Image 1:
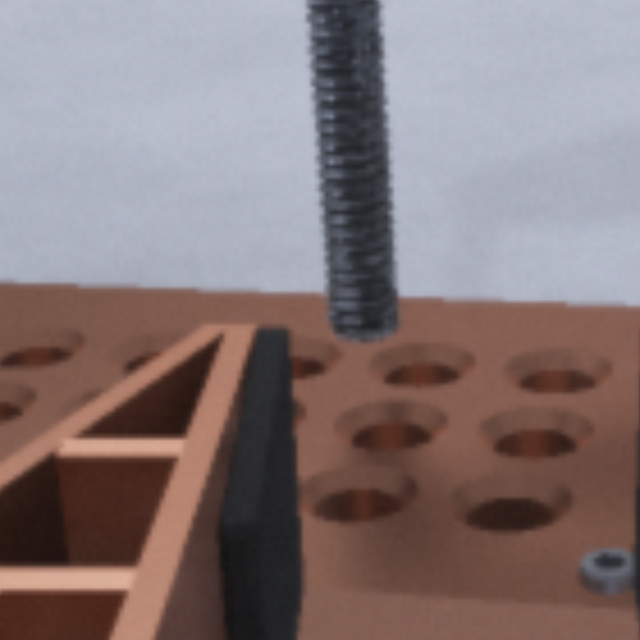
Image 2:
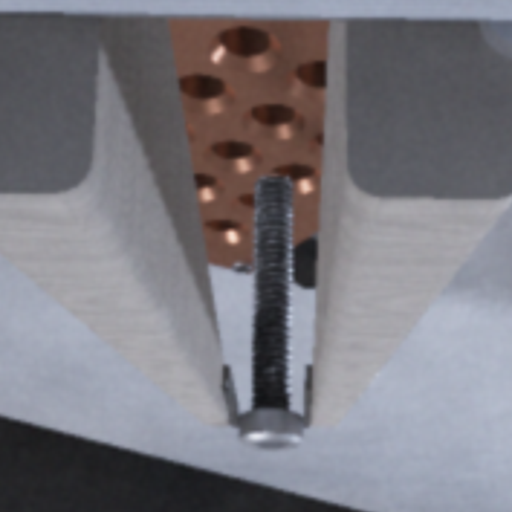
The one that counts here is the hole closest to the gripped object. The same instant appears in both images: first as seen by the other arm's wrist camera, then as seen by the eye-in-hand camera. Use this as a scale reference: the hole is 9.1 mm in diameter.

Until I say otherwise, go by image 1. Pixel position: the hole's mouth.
(390, 424)

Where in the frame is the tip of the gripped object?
(364, 329)

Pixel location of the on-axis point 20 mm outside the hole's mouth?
(380, 255)

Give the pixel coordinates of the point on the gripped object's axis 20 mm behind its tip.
(352, 151)

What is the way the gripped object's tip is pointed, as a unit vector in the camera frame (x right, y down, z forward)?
[0.04, 0.89, 0.46]

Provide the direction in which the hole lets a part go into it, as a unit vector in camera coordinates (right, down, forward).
[0.04, 0.89, 0.46]

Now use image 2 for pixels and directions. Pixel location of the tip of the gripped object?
(273, 182)

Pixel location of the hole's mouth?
(273, 122)

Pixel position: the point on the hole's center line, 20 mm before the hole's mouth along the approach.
(272, 214)

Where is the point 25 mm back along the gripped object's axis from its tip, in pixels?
(272, 300)

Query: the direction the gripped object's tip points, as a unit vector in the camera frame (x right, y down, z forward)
[0.00, -0.98, 0.21]

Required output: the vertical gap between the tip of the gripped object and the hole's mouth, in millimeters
12

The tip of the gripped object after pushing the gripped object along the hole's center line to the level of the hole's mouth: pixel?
(274, 128)

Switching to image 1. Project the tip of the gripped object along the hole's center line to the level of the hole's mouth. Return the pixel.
(371, 429)

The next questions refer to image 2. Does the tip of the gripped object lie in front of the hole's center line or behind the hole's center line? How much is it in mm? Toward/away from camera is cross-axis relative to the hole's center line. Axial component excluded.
2 mm behind

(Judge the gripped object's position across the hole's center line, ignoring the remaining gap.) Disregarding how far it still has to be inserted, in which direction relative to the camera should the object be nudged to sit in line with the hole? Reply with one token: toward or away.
toward

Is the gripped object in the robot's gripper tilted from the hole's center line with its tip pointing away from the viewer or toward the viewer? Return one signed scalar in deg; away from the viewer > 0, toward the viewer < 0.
0

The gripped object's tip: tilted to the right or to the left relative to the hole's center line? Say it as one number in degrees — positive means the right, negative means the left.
0

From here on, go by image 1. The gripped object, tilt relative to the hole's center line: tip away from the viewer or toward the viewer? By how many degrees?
0°

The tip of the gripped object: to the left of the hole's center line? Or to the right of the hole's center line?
left

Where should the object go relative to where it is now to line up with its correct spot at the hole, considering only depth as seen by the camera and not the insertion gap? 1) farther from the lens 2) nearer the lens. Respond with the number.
1

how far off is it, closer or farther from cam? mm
closer, 1 mm
